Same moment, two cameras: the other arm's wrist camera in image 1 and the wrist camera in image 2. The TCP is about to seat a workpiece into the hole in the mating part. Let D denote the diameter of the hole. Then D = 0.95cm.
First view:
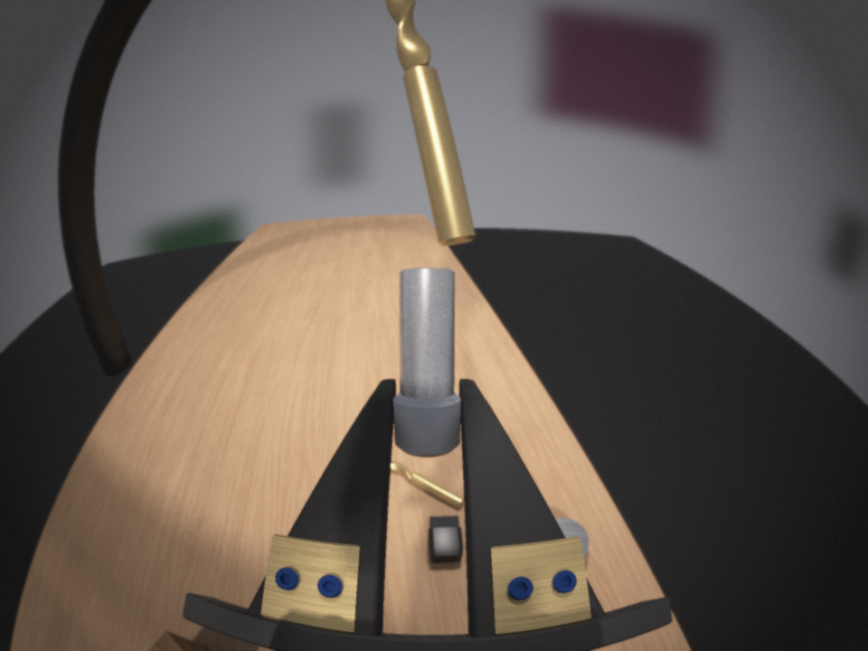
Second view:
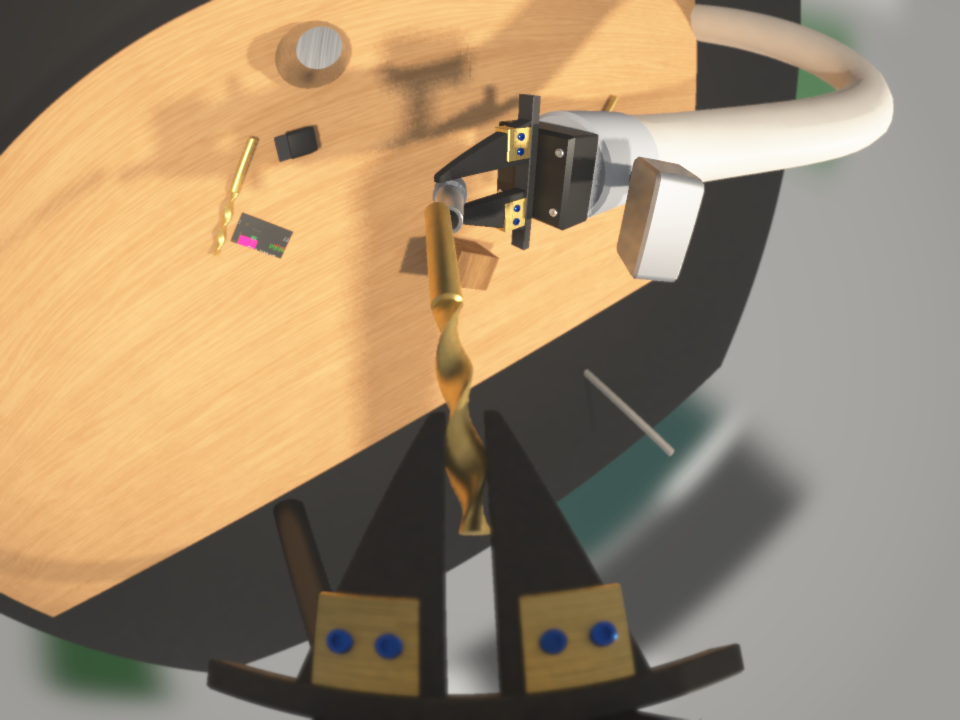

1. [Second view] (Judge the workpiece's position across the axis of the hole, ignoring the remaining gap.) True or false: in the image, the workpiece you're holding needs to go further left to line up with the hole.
False
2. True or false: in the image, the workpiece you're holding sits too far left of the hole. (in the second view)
True
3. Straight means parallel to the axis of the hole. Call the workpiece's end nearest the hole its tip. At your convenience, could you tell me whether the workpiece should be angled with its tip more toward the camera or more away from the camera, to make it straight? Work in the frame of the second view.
Away
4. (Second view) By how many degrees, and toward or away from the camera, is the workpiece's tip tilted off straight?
10 degrees, toward the camera.
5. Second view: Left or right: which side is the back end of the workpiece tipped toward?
Right
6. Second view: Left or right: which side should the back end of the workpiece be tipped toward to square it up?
Left
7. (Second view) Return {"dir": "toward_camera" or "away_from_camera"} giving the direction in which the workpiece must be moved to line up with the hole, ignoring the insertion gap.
{"dir": "away_from_camera"}
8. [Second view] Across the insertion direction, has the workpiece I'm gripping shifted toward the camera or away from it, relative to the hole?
It has shifted toward the camera.
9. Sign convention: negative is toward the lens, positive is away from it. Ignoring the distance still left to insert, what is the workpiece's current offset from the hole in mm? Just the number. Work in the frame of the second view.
-6.7
